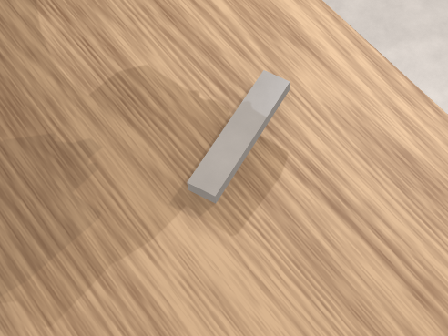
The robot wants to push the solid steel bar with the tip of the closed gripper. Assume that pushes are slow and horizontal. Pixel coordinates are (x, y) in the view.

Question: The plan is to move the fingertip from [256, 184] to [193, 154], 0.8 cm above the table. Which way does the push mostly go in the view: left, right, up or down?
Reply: left

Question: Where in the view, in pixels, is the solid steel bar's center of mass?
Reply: [240, 133]

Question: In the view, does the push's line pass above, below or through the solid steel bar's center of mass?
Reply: Below it

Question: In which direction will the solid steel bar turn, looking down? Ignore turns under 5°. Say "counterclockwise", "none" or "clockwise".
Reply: clockwise
